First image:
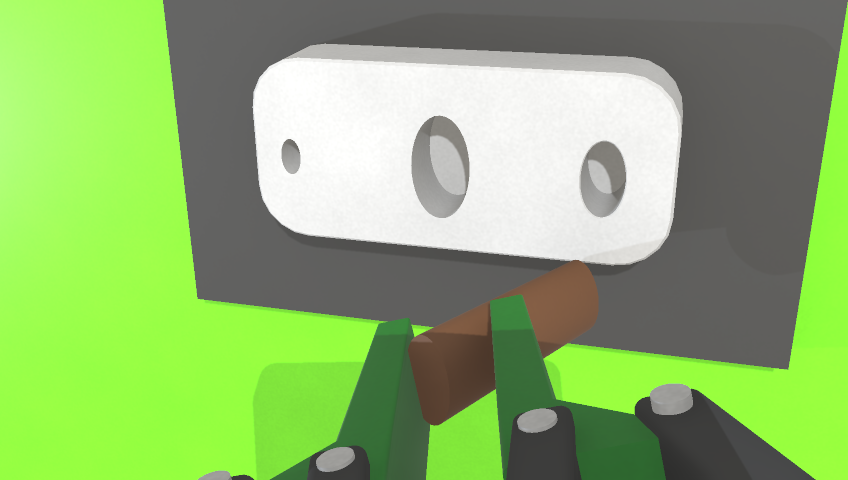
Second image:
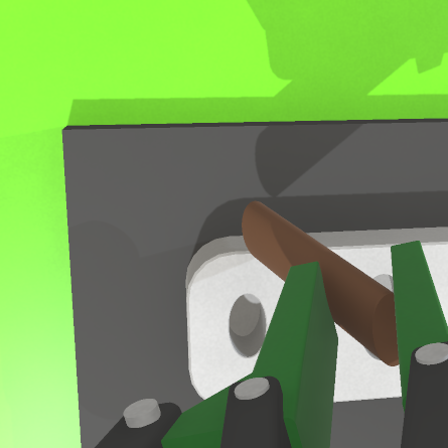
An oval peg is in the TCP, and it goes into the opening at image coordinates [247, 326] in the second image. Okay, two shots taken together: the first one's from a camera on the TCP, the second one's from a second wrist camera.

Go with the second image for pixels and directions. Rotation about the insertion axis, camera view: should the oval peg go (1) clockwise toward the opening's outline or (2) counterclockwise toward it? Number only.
1

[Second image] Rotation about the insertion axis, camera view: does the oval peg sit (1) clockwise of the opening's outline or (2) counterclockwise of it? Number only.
2

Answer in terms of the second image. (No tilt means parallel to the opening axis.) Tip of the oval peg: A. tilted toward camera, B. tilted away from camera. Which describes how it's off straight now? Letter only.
A

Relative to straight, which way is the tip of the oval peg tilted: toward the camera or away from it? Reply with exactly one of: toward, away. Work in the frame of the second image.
toward

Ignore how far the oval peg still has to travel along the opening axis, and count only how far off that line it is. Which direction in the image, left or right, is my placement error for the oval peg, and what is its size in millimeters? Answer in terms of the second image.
Right, 9.1 mm

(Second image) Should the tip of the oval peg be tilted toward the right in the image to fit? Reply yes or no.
yes

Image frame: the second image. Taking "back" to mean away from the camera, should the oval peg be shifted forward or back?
back
